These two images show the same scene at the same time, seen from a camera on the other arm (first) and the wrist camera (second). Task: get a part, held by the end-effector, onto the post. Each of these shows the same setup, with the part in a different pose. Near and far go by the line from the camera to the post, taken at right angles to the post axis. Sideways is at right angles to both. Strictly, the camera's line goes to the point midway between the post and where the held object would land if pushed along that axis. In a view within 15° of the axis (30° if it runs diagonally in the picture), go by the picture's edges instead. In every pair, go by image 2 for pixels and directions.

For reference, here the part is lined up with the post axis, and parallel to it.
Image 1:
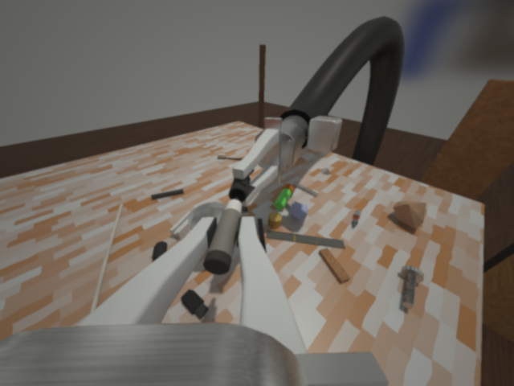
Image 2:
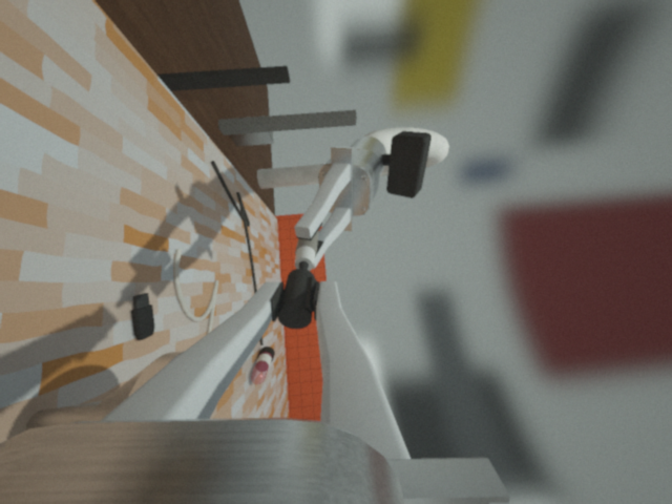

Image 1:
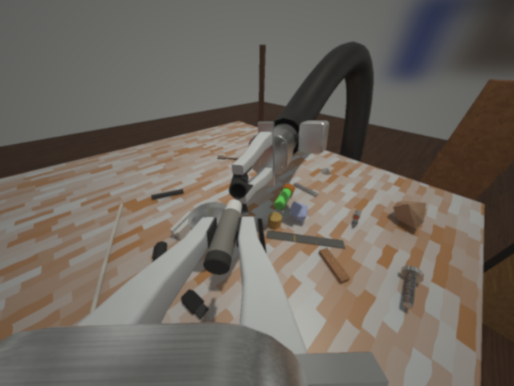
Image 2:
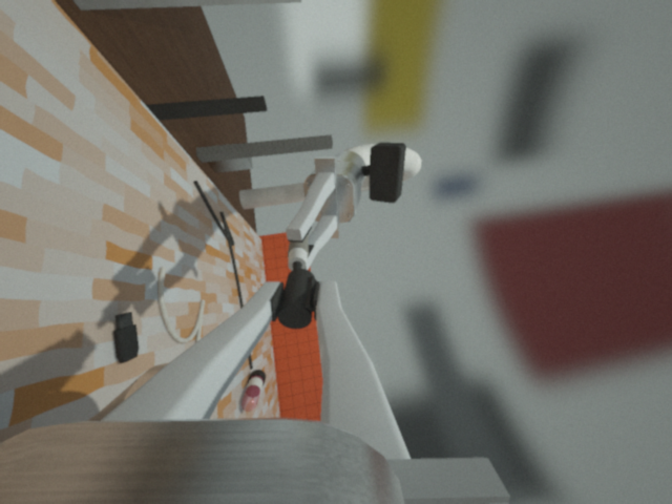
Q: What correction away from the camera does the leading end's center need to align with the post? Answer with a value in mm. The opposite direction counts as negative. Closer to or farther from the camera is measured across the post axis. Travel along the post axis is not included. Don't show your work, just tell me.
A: 1
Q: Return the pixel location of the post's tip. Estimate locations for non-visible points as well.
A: (296, 272)

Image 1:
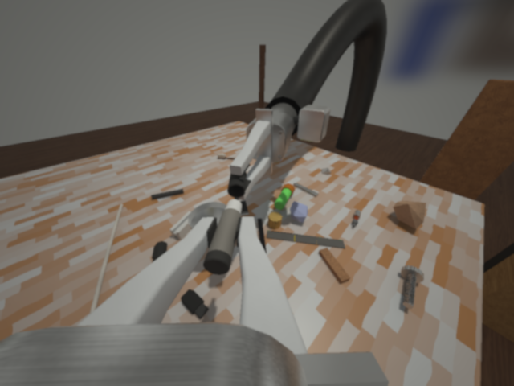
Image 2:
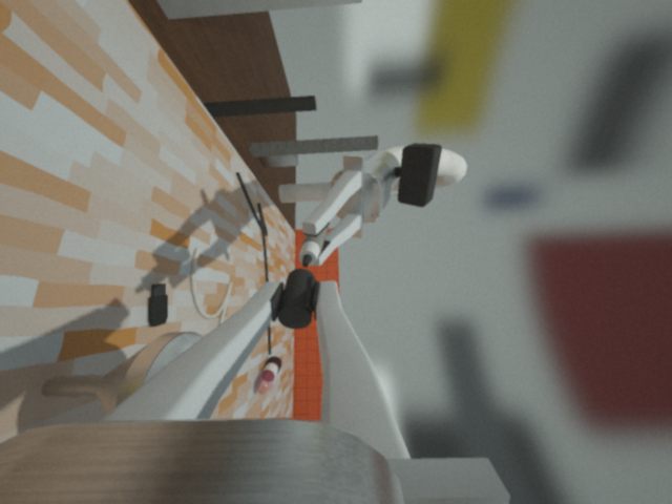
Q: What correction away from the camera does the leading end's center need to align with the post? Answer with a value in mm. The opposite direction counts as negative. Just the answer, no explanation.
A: -2
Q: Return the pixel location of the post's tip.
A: (305, 264)

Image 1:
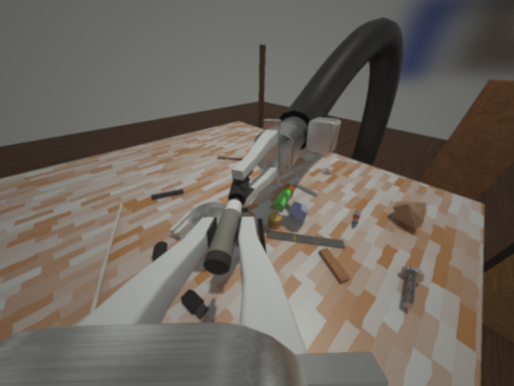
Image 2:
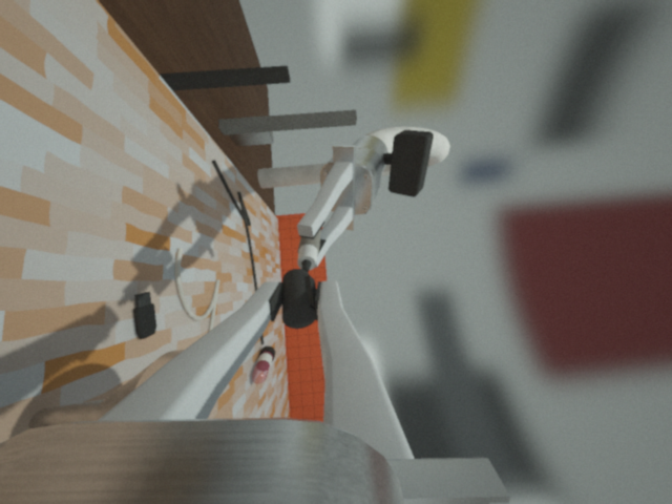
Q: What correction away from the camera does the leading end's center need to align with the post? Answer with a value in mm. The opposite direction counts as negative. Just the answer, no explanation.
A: -2
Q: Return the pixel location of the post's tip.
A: (305, 271)
